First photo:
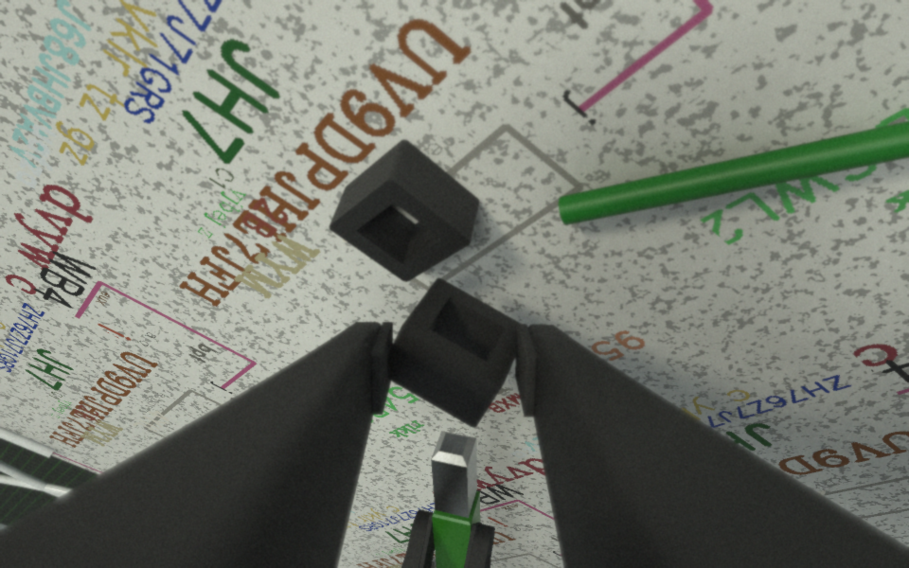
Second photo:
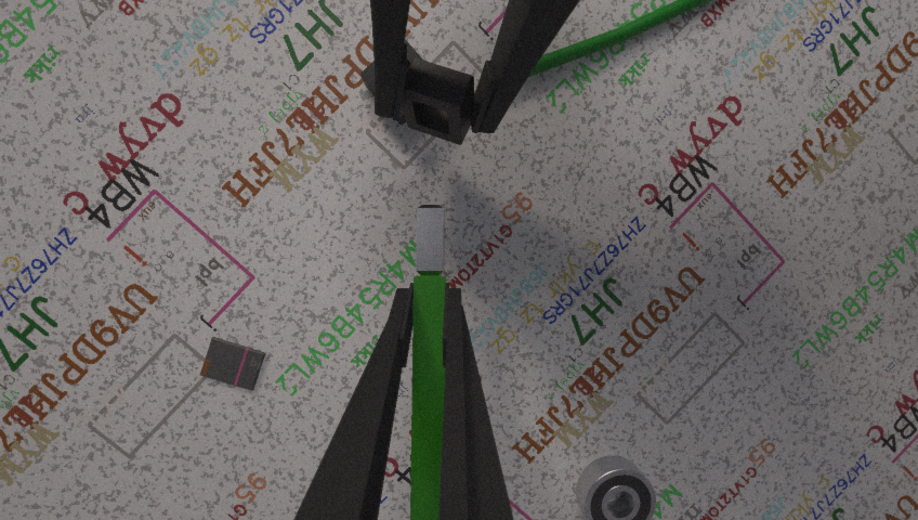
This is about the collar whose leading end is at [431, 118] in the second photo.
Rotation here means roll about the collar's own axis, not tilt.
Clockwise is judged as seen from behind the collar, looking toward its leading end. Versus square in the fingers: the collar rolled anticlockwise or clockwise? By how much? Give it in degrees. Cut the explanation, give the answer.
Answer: Clockwise, 19°
